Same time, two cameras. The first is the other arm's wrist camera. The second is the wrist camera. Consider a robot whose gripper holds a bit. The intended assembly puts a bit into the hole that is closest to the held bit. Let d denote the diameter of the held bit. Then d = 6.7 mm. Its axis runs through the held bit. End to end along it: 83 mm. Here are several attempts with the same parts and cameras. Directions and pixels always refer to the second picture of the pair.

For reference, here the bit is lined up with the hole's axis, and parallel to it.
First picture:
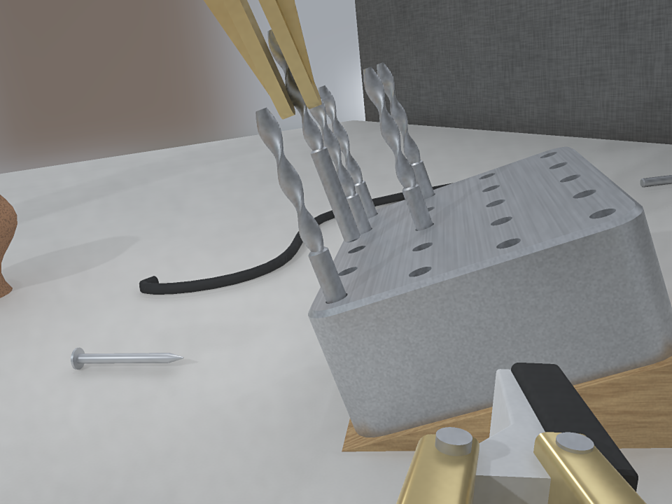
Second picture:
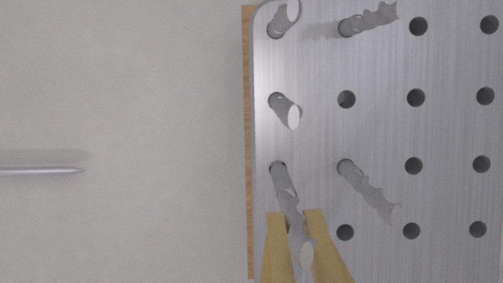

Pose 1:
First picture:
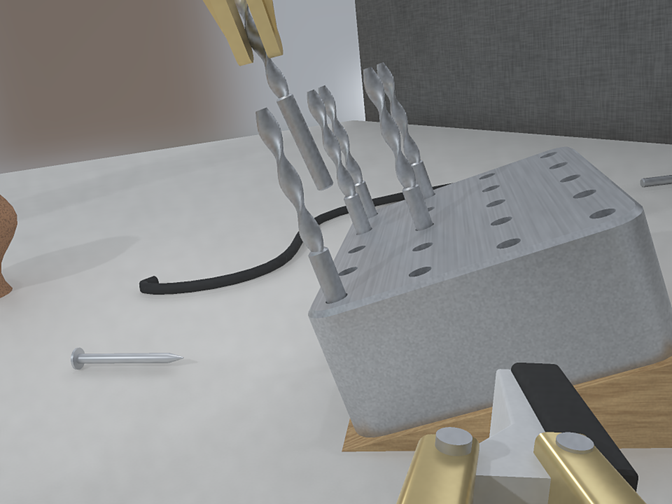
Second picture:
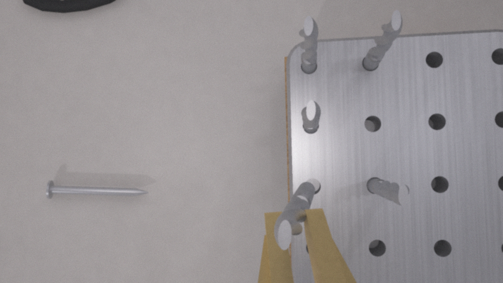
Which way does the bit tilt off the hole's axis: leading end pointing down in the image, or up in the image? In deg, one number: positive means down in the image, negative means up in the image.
-3
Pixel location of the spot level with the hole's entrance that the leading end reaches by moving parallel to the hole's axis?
(307, 186)
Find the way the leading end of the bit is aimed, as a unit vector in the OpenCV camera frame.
[0.19, -0.01, 0.98]

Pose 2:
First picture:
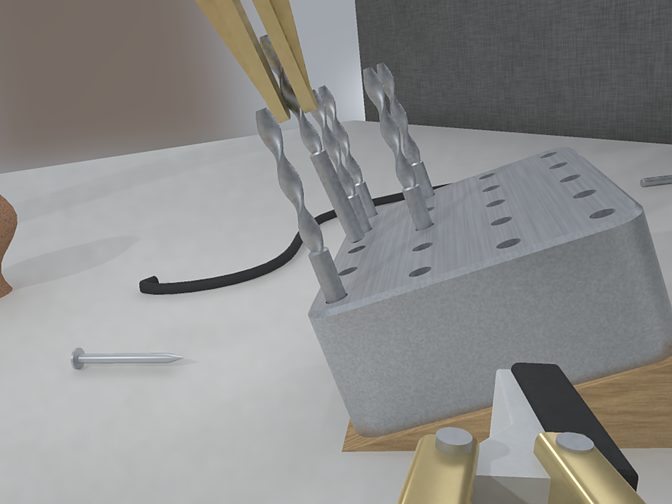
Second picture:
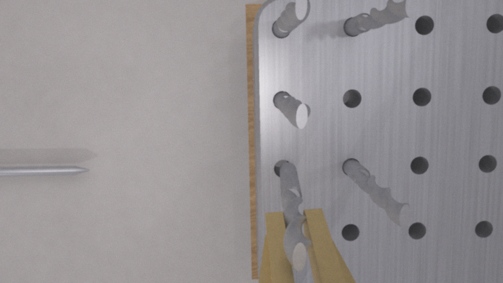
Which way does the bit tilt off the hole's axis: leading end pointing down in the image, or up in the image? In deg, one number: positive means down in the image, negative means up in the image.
-1
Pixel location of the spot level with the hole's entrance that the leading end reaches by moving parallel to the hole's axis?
(287, 168)
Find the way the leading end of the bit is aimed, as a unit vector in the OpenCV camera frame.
[0.06, -0.16, 0.99]
